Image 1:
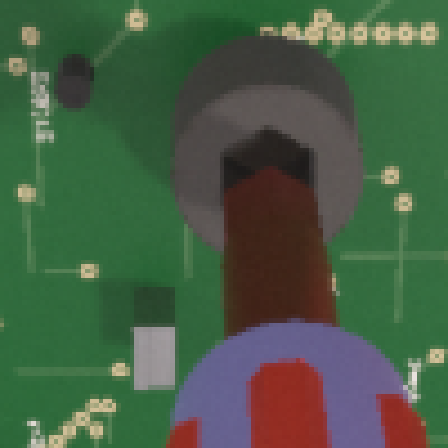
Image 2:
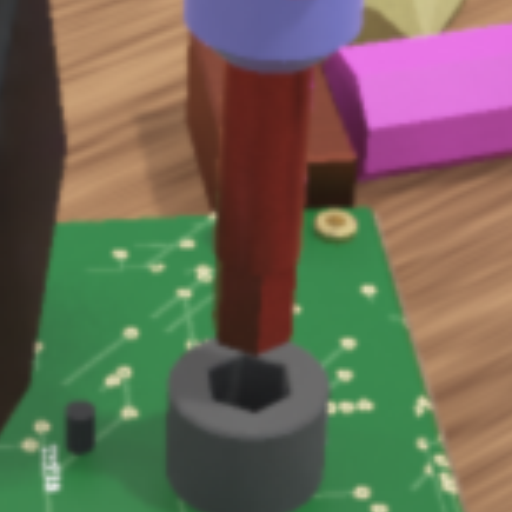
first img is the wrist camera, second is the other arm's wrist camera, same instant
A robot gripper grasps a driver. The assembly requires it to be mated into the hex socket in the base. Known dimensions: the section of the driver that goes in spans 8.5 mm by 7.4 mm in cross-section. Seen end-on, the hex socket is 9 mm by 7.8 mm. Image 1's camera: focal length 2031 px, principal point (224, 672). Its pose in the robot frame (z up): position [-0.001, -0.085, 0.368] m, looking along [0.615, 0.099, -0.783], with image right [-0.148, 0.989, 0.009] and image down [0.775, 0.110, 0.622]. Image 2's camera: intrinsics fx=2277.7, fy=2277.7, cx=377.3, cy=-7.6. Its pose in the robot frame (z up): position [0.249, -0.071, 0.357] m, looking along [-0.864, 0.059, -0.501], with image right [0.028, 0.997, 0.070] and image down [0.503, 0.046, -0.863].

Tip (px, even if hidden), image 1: (269, 212)
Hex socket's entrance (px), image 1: (267, 178)
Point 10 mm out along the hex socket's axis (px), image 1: (271, 232)
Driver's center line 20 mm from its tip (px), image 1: (281, 324)
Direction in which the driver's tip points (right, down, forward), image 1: [-0.02, -0.59, 0.80]
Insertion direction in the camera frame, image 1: [-0.01, -0.62, 0.78]
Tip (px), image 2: (251, 333)
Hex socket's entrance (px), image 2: (249, 381)
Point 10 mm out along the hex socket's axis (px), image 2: (253, 302)
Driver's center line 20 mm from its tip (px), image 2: (262, 162)
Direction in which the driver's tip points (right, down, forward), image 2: [-0.08, 0.88, 0.47]
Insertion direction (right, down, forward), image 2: [-0.07, 0.86, 0.50]
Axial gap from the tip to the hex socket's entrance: 6.2 mm
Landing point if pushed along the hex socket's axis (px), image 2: (249, 382)
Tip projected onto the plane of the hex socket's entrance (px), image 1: (267, 179)

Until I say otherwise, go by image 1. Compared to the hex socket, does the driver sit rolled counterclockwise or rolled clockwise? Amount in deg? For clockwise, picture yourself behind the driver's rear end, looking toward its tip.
0°

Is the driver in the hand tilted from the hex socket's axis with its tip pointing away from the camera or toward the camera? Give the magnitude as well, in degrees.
2° away

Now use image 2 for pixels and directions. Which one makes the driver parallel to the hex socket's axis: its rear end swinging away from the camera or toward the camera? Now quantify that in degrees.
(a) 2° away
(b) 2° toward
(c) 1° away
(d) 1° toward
b

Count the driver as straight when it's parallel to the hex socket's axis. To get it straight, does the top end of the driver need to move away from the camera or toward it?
Toward
